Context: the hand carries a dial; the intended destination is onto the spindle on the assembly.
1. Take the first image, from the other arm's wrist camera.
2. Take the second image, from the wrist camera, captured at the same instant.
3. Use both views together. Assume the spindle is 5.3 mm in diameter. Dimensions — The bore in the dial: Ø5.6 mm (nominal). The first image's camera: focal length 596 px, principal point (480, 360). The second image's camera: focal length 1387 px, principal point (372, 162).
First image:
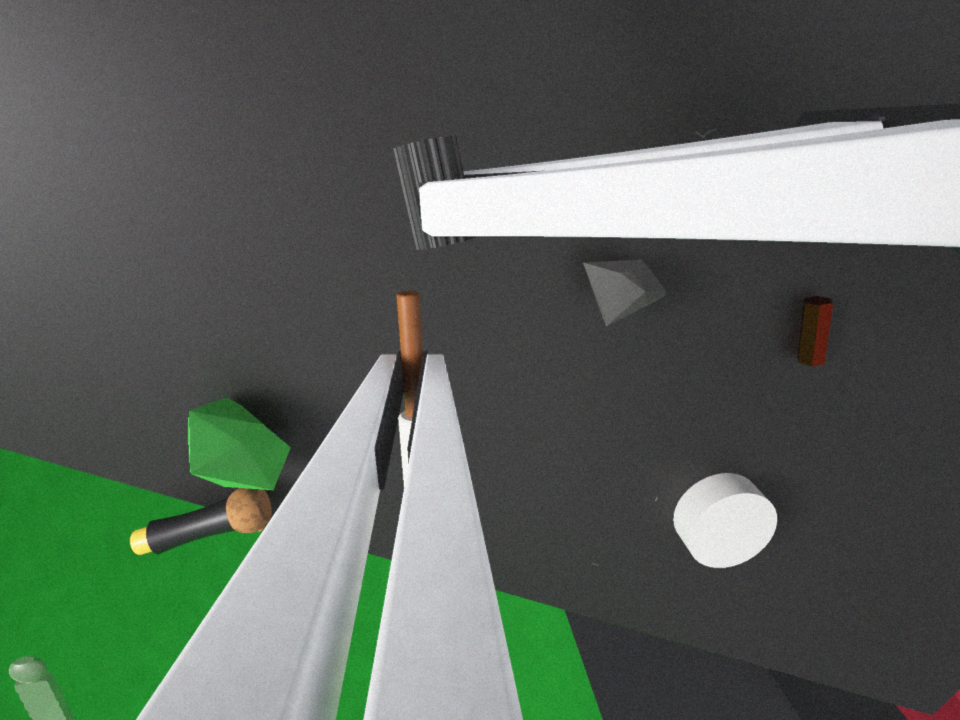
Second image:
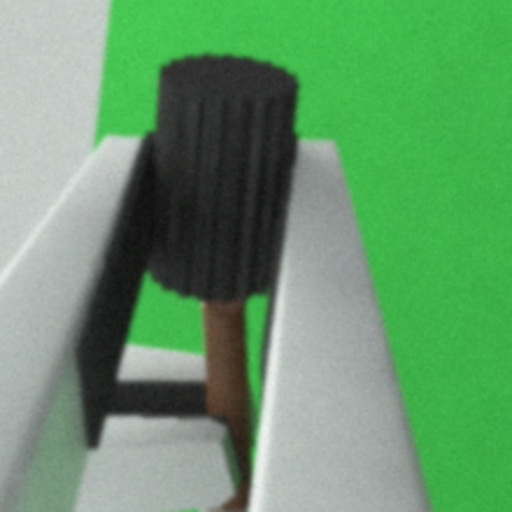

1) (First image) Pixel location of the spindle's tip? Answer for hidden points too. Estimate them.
(407, 293)

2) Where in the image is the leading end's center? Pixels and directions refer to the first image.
(446, 242)

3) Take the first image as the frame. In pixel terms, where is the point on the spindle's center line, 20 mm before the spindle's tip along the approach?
(401, 206)

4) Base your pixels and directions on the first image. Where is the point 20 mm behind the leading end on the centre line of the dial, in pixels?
(427, 153)

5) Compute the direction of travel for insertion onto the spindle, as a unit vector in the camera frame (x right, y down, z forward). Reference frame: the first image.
[0.02, 0.93, 0.36]

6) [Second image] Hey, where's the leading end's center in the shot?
(213, 271)

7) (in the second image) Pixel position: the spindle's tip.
(223, 301)

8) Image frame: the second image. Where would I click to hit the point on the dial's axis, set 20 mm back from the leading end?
(227, 97)

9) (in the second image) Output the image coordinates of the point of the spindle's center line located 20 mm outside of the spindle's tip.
(216, 156)

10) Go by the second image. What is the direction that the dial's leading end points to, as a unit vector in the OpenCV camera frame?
[-0.12, 0.92, 0.37]

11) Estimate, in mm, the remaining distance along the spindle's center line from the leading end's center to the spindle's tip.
11 mm

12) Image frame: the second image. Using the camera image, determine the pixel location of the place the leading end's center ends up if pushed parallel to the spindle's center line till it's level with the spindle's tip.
(217, 354)

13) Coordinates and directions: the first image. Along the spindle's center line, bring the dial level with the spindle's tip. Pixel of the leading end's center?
(448, 290)

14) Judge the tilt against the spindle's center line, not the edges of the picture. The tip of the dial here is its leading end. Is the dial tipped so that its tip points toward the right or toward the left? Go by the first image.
Its tip points toward the right.

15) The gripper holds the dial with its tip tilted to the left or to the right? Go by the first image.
The tip is tilted to the right.

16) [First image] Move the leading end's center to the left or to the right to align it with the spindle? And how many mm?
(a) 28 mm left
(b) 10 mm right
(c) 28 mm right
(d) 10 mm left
d

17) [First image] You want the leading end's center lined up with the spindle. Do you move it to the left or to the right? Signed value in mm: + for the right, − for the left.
-10

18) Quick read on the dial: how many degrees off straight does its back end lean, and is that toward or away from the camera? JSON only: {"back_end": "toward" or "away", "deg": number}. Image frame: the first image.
{"back_end": "away", "deg": 5}

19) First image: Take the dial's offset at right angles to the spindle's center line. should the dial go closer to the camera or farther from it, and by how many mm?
closer to the camera, 1 mm
